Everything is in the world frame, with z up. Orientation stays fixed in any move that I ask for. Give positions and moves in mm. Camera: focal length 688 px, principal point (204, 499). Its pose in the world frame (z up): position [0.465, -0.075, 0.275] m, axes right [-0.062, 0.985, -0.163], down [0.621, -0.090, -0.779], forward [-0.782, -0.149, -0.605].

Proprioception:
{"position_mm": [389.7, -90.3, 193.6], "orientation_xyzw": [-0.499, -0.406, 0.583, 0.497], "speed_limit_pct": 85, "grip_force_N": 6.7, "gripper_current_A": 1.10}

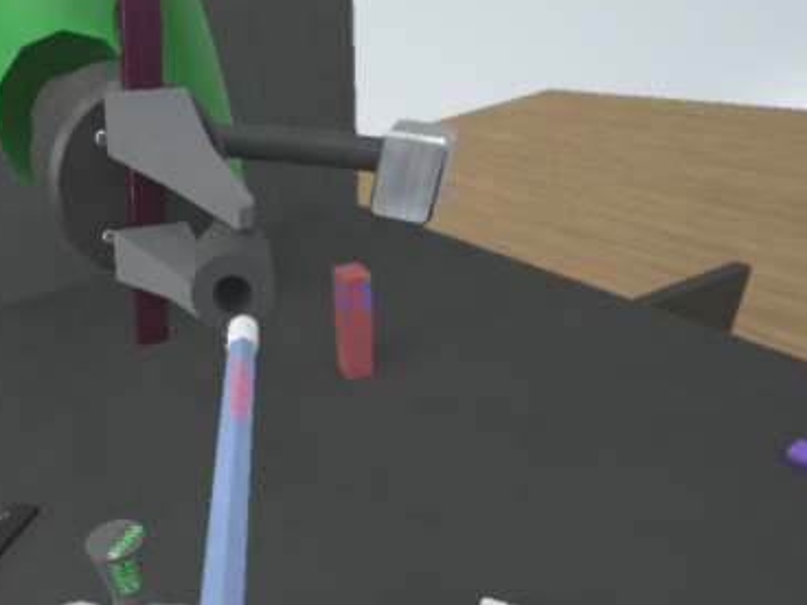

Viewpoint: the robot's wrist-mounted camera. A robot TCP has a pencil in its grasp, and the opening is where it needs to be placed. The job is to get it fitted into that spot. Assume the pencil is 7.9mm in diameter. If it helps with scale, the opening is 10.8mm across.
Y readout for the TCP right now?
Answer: -90.3 mm
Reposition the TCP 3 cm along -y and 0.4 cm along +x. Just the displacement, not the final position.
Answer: [4.0, -30.0, 0.0]
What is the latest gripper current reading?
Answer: 1.10 A
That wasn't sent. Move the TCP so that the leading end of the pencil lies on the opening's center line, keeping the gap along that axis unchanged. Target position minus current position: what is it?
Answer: [0.4, -1.7, 9.7]
